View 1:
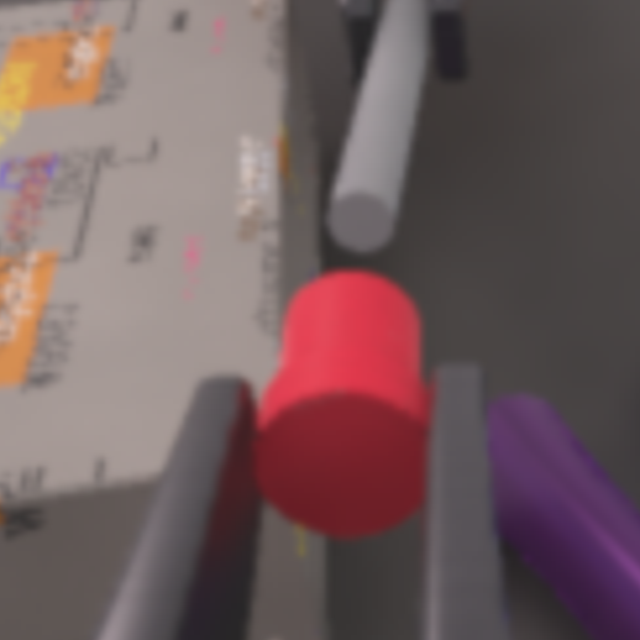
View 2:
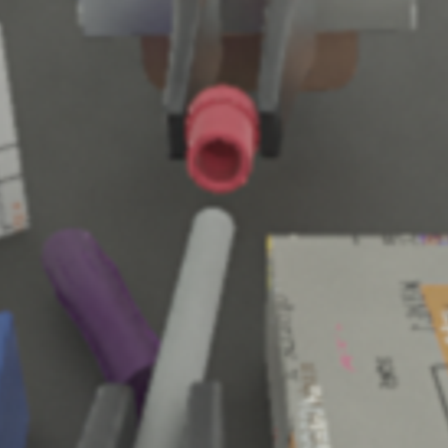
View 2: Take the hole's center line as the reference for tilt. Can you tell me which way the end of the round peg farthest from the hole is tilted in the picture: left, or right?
Left
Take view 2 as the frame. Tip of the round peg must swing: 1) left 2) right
1
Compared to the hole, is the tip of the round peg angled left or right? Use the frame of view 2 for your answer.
Right.
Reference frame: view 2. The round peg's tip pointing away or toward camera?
toward
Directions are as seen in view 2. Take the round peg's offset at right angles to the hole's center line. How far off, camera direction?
1.9 mm too far from the camera.
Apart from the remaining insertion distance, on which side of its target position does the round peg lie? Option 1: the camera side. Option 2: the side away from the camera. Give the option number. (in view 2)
2
